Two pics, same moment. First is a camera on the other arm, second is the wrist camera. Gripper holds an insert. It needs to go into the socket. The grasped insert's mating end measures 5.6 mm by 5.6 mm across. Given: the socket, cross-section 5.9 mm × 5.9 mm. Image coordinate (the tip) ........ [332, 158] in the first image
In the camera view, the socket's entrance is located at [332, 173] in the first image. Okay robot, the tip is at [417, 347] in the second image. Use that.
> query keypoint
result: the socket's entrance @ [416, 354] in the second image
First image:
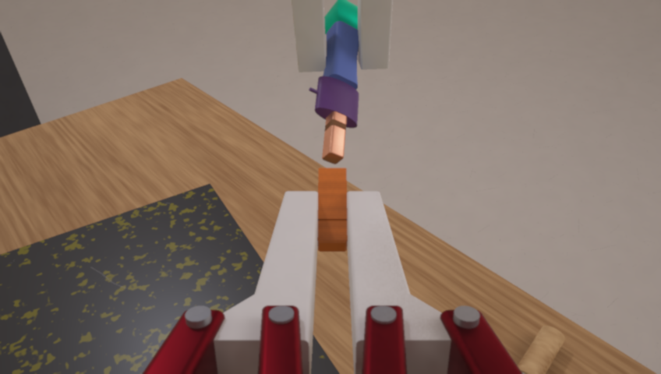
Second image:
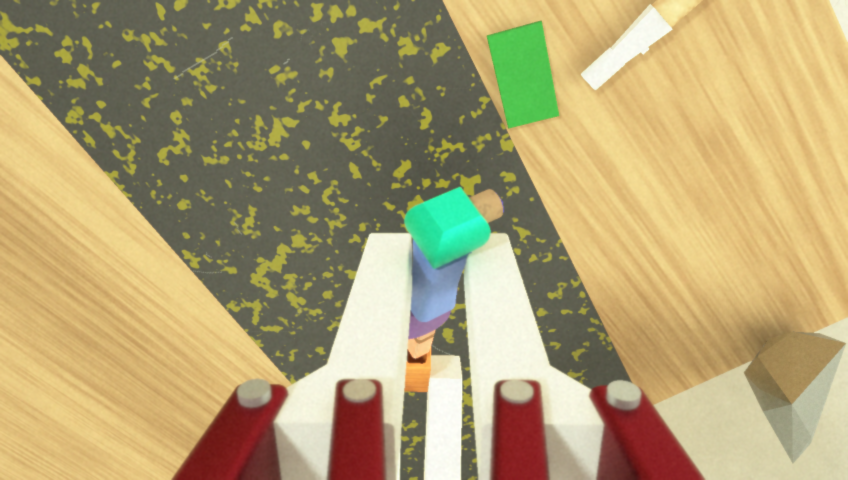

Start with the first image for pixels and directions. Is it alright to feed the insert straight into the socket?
Not yet. Swing the insert's rear end 4.2° left and 3.2° towards the camera, pivoting on its tip. Twist it 31.3° clockwise, as seen from its rear end. Then slide it straight in.
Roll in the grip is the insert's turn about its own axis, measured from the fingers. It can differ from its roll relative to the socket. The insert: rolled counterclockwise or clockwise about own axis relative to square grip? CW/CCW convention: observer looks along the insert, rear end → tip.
Counterclockwise
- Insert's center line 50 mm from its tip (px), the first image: [342, 43]
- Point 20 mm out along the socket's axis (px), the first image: [332, 119]
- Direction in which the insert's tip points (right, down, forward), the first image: [-0.07, 0.87, -0.49]
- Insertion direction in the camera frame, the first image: [0.00, 0.89, -0.45]
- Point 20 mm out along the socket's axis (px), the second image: [418, 328]
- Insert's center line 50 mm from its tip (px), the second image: [440, 255]
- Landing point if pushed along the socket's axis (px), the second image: [417, 354]
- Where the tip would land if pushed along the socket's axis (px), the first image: [332, 173]
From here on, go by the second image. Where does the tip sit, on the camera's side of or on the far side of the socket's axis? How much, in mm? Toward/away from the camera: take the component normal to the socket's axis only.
0.0 mm
